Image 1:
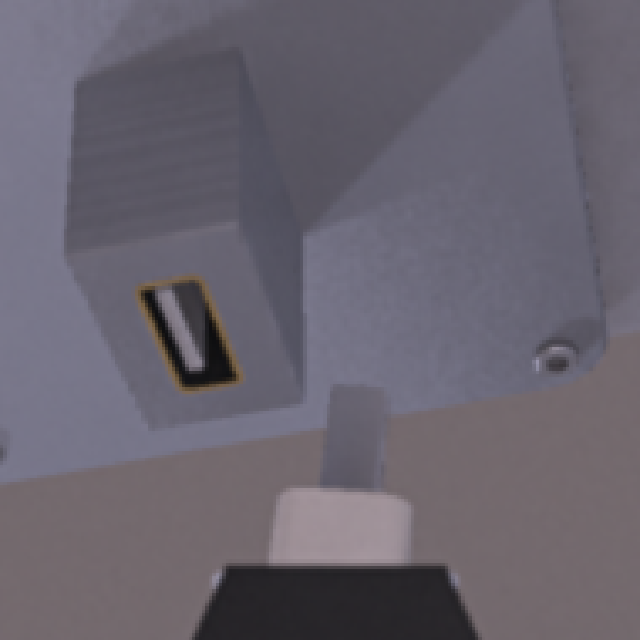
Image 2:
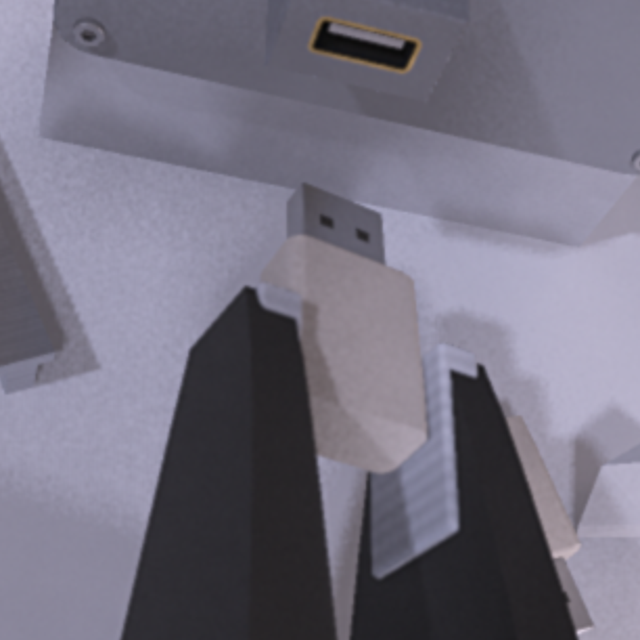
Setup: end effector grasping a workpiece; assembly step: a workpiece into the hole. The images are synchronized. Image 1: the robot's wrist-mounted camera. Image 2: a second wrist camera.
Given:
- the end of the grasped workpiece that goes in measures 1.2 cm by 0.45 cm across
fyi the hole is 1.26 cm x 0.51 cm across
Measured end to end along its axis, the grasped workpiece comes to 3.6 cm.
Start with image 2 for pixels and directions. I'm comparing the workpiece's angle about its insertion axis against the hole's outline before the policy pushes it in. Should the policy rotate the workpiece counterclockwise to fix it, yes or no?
Yes.
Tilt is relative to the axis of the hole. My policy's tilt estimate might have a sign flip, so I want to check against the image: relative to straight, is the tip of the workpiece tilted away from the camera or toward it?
The tip is tilted away from the camera.
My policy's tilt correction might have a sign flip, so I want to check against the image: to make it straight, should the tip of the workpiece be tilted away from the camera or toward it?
The tip should be tilted toward the camera.
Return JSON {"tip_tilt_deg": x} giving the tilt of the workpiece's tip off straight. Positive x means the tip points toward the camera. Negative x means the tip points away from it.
{"tip_tilt_deg": -7}
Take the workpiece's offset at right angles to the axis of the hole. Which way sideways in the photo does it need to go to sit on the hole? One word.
right
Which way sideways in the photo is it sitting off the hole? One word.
left
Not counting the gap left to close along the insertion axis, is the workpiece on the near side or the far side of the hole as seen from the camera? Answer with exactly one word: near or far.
far
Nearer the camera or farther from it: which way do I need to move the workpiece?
Nearer the camera.
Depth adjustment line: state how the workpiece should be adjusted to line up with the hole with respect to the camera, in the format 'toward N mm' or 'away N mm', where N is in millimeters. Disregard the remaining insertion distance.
toward 14.0 mm
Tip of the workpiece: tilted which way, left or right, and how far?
2° to the left
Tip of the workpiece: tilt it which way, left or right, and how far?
2° to the right
